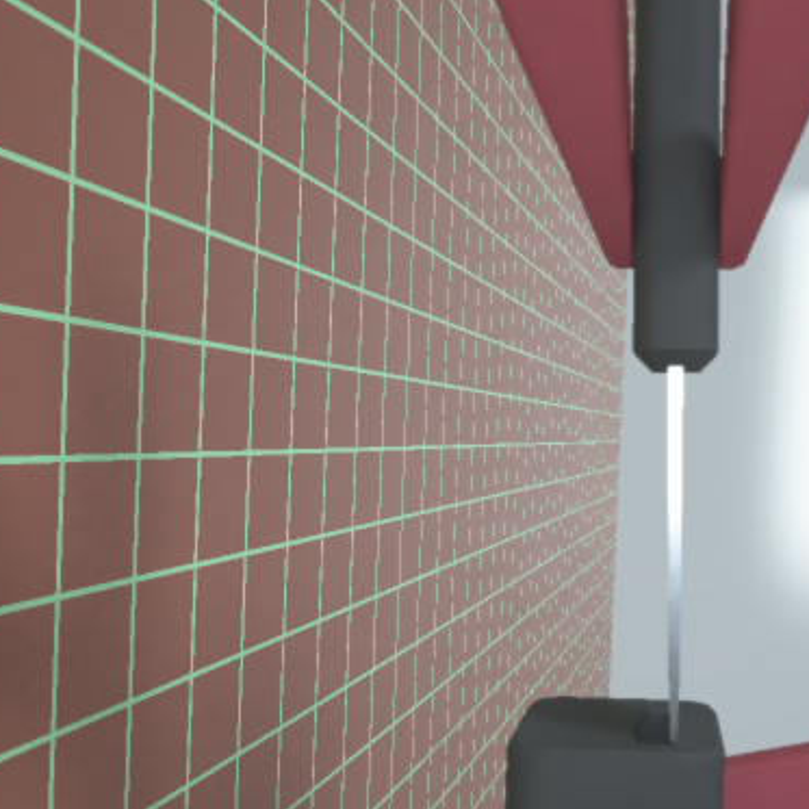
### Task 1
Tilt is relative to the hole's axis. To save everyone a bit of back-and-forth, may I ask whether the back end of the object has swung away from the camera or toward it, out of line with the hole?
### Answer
Toward

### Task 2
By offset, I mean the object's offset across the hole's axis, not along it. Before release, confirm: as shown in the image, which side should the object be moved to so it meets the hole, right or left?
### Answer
Left

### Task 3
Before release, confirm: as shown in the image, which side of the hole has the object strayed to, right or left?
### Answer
Right

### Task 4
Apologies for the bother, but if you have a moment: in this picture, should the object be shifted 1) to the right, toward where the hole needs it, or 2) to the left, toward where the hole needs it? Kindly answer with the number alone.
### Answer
2
